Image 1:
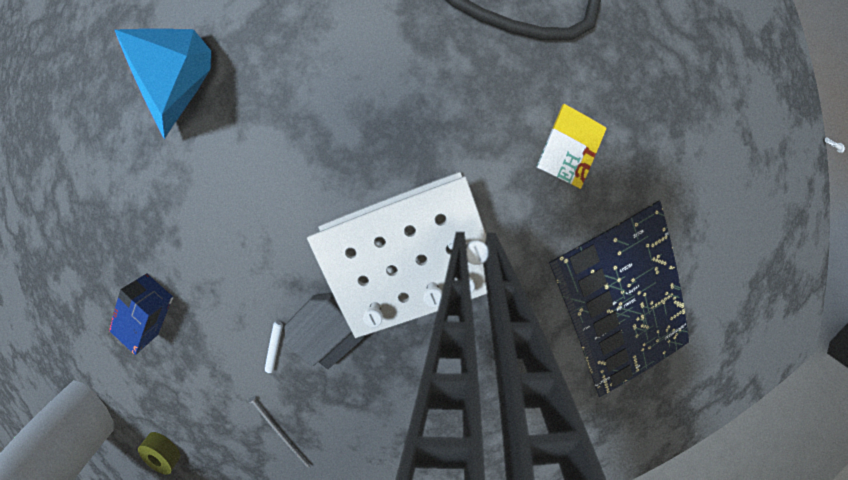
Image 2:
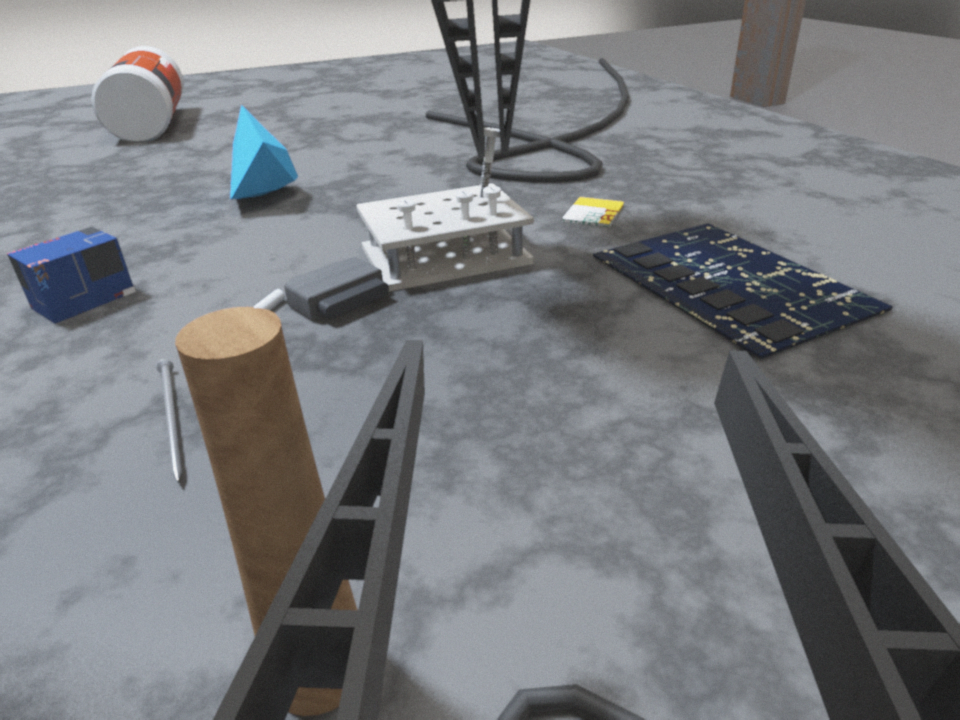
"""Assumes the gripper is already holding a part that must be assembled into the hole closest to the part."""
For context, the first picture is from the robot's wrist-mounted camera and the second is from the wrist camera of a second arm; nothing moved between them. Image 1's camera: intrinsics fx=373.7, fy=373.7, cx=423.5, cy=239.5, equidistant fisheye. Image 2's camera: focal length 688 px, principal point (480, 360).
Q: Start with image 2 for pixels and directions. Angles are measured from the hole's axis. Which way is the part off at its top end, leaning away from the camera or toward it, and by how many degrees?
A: Away from the camera, 10°
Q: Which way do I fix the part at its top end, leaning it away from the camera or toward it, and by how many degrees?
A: Toward the camera, 10°
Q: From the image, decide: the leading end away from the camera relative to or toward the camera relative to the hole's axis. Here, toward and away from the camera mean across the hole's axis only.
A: away
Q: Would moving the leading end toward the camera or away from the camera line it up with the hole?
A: toward
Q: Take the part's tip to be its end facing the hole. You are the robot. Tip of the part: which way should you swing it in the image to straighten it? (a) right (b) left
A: a
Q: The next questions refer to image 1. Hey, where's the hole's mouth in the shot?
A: (451, 249)
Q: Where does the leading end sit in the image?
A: (452, 244)
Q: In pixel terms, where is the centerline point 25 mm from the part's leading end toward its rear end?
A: (472, 251)
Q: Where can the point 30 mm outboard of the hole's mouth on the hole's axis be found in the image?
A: (459, 276)
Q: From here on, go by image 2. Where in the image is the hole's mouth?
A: (482, 204)
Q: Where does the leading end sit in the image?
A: (483, 197)
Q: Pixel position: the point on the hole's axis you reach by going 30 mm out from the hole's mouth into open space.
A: (480, 137)
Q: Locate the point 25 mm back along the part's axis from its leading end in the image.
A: (490, 140)
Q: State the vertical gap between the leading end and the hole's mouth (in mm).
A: 2.2 mm
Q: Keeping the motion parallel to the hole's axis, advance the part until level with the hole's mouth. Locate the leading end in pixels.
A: (483, 202)
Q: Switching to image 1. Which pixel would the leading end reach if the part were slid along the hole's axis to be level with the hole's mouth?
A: (452, 242)
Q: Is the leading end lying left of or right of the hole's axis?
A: right
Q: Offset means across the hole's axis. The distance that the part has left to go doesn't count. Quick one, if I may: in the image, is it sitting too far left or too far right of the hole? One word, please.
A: right
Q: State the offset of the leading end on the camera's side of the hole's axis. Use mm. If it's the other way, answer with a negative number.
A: +2.5
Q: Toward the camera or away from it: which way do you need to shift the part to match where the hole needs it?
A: Away
